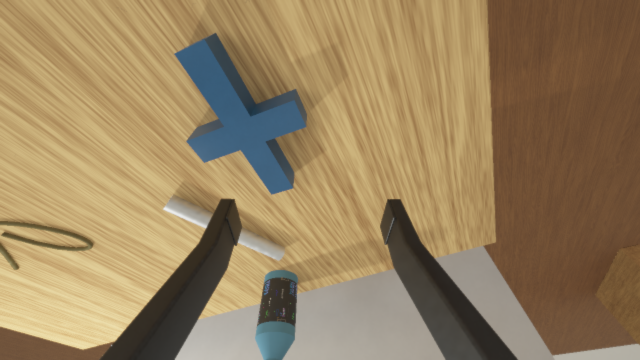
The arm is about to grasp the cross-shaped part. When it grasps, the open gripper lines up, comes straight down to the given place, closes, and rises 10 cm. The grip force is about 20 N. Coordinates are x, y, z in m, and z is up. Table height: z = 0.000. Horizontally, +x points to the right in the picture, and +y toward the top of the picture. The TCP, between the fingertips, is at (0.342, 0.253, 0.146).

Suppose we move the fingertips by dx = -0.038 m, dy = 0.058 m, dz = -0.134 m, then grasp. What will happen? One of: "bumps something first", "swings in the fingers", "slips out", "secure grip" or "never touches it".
bumps something first

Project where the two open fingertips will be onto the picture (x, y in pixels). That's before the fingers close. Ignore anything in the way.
(216, 50) and (316, 52)

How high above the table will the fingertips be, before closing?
0.012 m

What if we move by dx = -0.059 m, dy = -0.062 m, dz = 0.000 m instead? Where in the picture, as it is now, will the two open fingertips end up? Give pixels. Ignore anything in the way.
(177, 271) and (292, 270)

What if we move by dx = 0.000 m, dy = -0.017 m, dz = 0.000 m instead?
(244, 232) and (378, 231)
